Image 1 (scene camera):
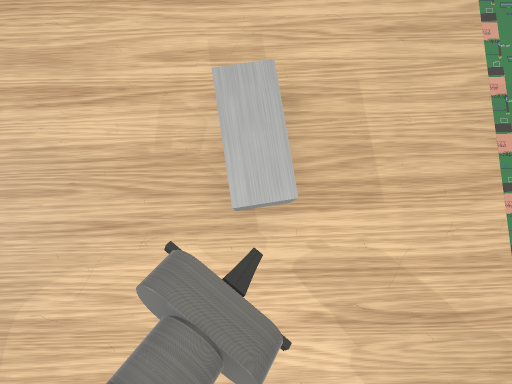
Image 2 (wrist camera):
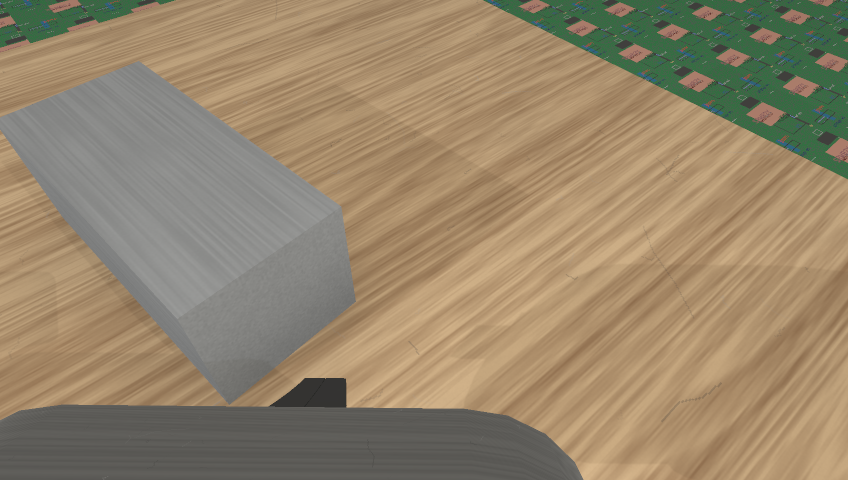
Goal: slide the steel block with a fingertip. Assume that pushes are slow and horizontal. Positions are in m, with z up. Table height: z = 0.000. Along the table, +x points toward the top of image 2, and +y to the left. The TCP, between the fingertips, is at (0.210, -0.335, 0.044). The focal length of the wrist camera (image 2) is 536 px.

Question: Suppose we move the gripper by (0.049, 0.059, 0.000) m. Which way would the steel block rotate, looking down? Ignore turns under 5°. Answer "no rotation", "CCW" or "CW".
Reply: CW

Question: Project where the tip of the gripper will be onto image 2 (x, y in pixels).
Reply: (158, 244)
